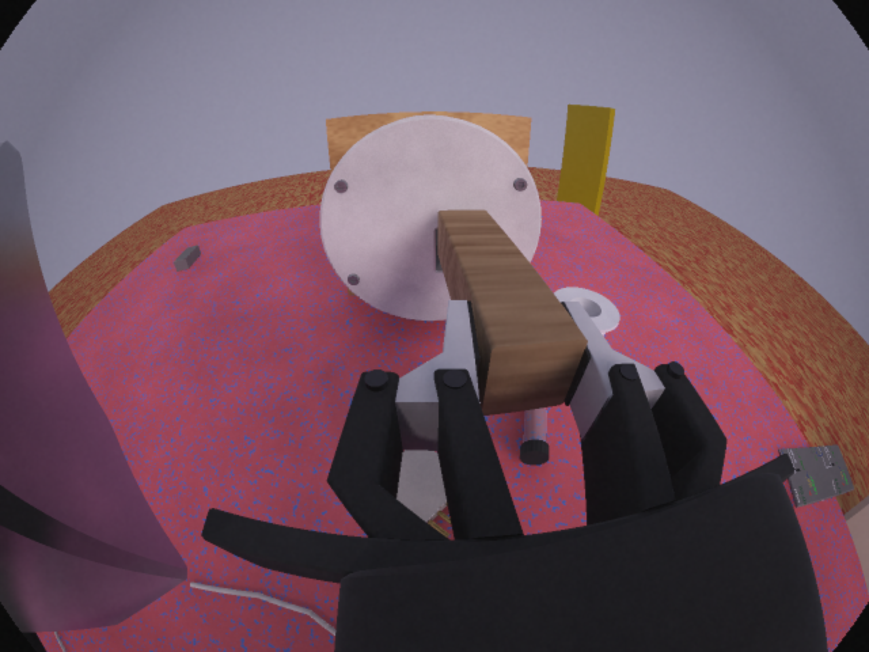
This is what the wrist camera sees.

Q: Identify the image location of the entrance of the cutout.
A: [459, 250]
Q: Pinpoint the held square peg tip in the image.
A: [462, 233]
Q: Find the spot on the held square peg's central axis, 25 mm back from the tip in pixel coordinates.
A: [472, 253]
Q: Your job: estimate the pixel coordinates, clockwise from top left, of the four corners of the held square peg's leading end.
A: [437, 210], [487, 209], [483, 254], [437, 255]
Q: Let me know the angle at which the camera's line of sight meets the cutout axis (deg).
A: 26
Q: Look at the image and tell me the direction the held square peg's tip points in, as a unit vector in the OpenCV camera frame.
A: [-0.11, -0.60, 0.79]
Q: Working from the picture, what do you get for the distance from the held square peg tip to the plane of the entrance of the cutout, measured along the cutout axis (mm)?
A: 3
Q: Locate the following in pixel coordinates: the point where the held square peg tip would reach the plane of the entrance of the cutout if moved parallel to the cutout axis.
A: [461, 231]
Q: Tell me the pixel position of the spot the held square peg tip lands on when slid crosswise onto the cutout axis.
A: [459, 253]
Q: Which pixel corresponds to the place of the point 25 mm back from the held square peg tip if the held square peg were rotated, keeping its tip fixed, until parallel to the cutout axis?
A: [468, 254]
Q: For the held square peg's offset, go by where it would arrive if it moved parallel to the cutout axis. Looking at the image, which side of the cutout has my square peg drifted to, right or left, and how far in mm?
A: Right, 4 mm
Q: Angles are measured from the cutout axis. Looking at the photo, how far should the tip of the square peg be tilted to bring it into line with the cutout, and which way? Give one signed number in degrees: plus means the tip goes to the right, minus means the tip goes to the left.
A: 4°
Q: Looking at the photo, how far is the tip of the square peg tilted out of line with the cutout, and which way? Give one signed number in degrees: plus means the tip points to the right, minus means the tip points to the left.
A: -4°
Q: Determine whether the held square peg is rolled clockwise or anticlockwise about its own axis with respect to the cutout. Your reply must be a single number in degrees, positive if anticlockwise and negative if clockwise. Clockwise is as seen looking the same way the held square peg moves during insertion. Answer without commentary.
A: 0
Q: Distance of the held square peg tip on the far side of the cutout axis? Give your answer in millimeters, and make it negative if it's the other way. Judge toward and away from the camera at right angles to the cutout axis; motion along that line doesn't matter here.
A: -11
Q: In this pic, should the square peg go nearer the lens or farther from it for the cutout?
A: Farther
